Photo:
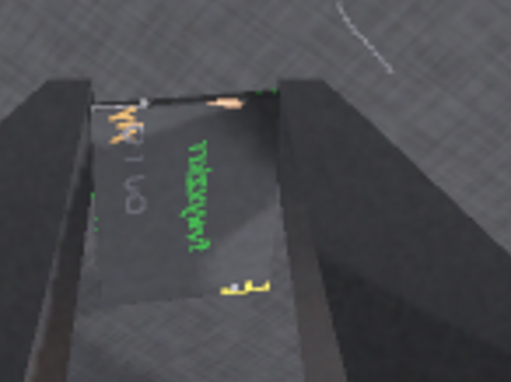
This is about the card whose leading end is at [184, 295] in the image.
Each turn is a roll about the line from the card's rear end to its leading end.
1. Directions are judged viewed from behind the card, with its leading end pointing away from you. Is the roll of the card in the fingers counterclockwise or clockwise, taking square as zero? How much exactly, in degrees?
counterclockwise, 10°

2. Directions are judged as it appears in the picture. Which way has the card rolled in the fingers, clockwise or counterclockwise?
counterclockwise

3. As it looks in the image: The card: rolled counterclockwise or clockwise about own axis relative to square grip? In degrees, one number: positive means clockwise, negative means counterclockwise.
-10
